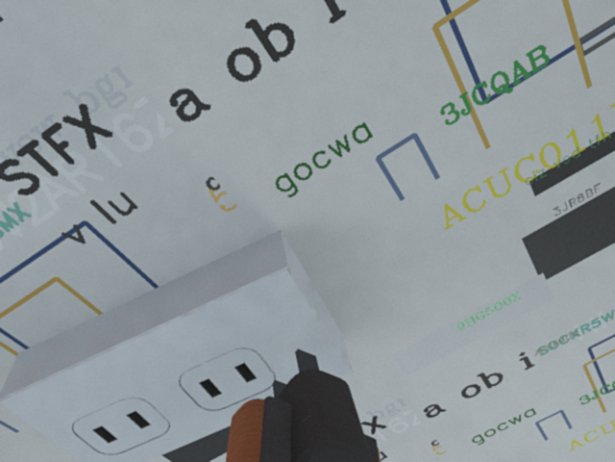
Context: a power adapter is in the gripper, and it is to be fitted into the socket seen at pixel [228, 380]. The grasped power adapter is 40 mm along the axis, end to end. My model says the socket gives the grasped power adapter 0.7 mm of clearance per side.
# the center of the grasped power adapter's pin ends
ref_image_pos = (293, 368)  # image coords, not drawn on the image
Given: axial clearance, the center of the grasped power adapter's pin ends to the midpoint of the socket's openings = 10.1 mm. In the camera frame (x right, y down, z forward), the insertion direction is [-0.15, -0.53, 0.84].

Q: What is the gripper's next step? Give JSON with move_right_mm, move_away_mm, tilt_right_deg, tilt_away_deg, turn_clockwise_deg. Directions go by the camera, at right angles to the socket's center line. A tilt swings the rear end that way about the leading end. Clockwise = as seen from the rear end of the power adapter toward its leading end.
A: {"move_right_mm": -20.1, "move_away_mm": 12.9, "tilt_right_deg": -1, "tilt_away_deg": 6, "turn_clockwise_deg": 32}

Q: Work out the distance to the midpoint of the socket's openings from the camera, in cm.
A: 16.8 cm

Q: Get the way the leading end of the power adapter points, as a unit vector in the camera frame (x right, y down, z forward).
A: [-0.16, -0.44, 0.88]

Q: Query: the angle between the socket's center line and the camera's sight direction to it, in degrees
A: 48°

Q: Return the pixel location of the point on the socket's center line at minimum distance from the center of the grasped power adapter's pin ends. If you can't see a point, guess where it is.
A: (228, 406)

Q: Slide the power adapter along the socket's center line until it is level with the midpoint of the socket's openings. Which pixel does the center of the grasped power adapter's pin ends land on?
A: (289, 344)
